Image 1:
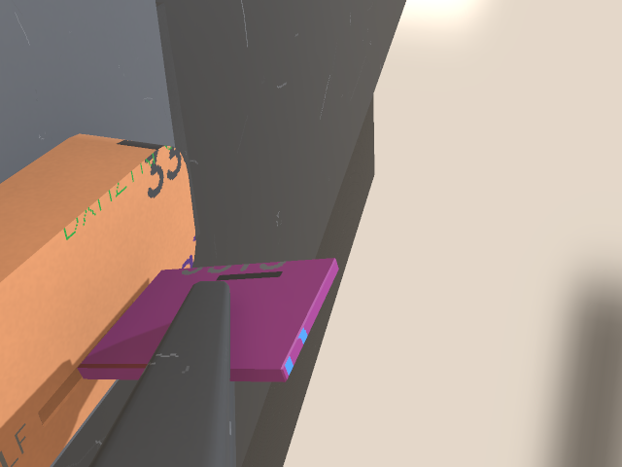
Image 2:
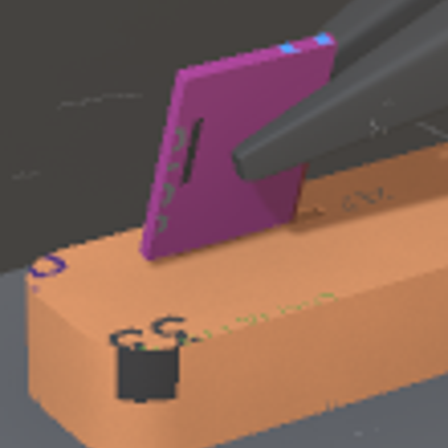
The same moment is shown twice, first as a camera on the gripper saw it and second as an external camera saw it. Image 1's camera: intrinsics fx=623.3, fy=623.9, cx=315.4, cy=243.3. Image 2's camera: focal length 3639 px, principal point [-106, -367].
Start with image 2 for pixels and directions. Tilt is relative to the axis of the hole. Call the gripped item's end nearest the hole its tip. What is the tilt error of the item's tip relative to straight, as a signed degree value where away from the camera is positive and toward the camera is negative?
+13.4°
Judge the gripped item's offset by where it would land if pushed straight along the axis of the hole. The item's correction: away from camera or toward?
Away from the camera.
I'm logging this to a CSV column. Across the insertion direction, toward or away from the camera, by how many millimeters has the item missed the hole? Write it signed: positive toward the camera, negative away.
5.6
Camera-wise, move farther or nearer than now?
Farther
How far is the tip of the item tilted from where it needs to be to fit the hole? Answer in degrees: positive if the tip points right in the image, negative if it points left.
-9.4°
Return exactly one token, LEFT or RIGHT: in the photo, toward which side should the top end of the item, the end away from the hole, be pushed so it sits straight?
LEFT
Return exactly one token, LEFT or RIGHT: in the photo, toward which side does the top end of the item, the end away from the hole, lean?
RIGHT
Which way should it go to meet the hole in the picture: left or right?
Right
